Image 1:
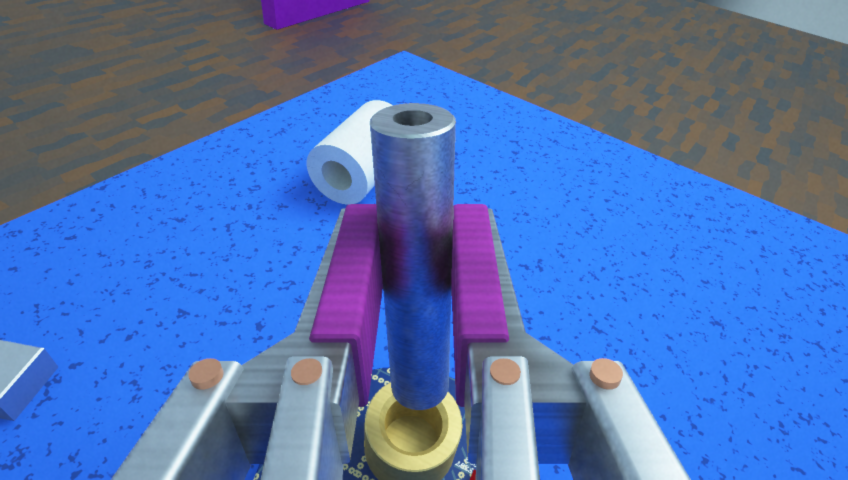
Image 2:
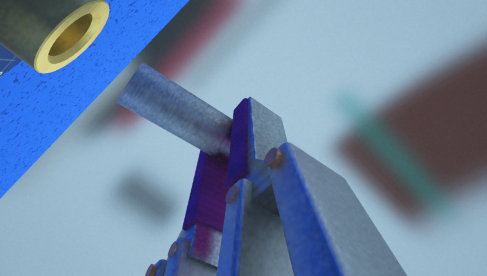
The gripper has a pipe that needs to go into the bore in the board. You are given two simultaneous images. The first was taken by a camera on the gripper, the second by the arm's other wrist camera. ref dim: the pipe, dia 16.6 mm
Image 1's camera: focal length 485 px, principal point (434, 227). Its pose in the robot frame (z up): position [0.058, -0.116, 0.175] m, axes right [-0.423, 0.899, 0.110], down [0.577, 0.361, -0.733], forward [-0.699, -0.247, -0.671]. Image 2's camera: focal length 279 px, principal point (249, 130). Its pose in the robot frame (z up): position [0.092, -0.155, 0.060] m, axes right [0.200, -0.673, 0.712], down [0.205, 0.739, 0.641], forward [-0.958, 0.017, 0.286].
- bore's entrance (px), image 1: (414, 420)
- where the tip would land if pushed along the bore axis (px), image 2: (76, 38)
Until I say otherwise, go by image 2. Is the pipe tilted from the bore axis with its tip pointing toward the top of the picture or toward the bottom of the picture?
down
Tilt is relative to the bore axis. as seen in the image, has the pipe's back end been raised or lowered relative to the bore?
it's been raised.
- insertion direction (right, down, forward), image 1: [-0.11, 0.73, 0.67]
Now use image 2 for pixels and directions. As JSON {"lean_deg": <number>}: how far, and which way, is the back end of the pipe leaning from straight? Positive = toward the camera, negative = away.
{"lean_deg": -3}
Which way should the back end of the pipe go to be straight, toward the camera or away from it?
Toward the camera, by 3°.
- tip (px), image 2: (130, 82)
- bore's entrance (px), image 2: (75, 38)
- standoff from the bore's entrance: 20.8 mm
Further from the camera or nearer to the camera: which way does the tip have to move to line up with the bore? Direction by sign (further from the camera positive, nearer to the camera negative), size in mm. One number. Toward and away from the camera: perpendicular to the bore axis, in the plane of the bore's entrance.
-0.4
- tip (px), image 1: (420, 384)
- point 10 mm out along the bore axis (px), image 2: (102, 60)
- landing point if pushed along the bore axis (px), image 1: (414, 418)
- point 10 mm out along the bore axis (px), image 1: (416, 404)
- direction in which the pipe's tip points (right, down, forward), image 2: [-0.79, -0.50, -0.35]
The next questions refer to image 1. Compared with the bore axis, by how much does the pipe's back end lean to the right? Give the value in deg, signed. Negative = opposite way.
-7
